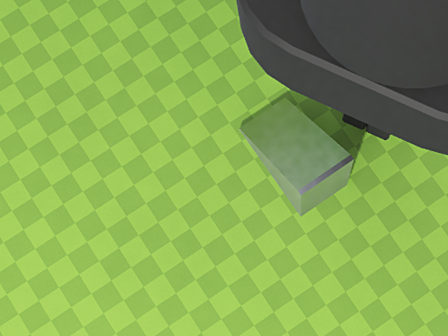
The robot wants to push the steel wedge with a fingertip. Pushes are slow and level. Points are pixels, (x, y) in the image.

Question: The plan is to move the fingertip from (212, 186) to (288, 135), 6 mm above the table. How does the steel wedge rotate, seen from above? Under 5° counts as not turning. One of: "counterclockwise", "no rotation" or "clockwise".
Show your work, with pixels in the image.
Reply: In the image, it goes mostly right.
The center of mass is at (302, 161). Projected to the push's height, it's at (301, 166).
The push's line passes above the center of mass.
Pushing right, above the center of mass, turns it clockwise.
Answer: clockwise
